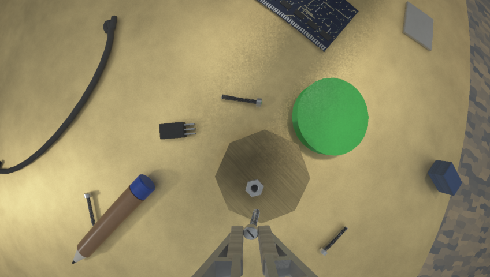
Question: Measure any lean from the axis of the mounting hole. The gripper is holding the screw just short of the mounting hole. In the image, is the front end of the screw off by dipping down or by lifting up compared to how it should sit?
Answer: up
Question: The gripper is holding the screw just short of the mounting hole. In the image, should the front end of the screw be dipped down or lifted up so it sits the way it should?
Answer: down
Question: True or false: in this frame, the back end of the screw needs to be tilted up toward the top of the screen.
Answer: True
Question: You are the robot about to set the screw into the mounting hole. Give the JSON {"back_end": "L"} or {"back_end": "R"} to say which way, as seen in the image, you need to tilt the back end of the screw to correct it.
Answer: {"back_end": "R"}
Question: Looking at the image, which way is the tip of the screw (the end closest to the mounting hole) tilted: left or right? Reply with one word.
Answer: right
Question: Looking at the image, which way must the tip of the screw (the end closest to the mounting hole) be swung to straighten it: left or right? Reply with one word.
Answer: left
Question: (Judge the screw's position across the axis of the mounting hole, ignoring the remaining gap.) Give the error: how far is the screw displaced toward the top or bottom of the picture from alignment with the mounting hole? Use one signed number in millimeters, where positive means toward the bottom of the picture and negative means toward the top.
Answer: +12.2 mm
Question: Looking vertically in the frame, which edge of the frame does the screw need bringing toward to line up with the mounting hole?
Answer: The top edge
